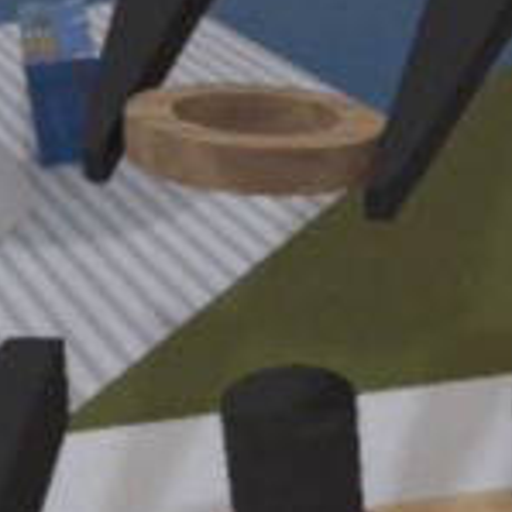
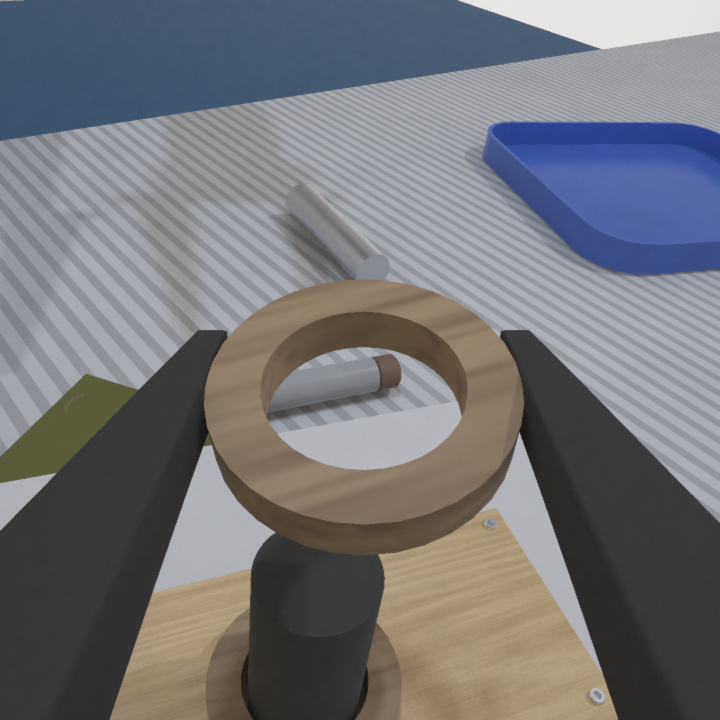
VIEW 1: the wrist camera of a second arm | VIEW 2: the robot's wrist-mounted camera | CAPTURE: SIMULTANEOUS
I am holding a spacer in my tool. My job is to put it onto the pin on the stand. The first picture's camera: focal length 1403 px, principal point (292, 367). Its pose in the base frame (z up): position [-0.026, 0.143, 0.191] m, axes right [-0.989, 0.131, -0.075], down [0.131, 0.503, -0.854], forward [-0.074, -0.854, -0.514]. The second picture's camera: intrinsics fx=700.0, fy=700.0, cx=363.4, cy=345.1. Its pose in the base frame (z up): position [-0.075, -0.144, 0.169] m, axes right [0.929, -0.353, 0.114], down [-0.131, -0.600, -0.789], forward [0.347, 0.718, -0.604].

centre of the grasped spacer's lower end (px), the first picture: (254, 158)
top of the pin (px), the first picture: (288, 400)
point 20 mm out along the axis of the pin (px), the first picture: (279, 304)
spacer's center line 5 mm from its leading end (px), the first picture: (255, 129)
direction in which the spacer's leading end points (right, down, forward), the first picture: [-0.07, 0.91, 0.41]
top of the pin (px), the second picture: (318, 574)
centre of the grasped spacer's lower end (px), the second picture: (363, 417)
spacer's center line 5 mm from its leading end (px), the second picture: (363, 395)
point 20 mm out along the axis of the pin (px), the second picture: (327, 505)
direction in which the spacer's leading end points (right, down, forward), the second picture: [0.00, 0.69, 0.72]
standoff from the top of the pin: 45 mm
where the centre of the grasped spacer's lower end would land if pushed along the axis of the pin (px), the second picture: (335, 597)
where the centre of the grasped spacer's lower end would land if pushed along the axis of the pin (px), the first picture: (275, 386)
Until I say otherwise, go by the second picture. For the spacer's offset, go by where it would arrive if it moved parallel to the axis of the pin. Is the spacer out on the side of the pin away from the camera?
No
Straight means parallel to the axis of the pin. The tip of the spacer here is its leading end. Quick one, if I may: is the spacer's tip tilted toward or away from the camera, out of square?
Away
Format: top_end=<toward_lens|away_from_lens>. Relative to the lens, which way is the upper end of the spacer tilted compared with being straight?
top_end=toward_lens
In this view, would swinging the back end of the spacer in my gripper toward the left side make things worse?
Yes
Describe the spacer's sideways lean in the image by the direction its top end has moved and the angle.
Left, 6°
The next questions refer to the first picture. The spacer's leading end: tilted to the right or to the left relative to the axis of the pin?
left
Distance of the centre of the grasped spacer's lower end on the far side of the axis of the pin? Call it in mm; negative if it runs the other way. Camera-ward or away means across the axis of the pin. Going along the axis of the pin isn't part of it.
+5
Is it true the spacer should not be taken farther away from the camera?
Yes
